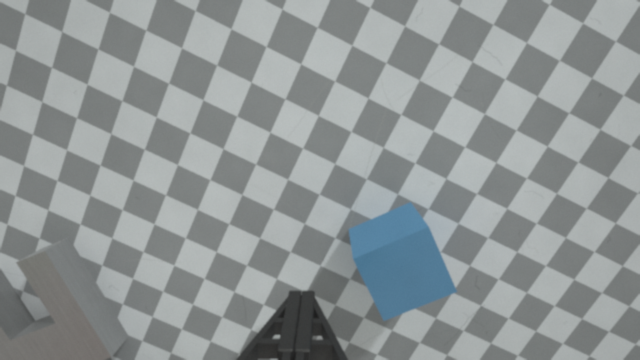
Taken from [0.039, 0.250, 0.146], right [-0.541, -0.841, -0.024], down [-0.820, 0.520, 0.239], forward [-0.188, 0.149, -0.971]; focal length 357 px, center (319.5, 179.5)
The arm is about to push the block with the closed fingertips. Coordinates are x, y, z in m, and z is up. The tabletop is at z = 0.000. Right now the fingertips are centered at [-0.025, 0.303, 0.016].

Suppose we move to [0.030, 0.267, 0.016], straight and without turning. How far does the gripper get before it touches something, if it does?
All the way
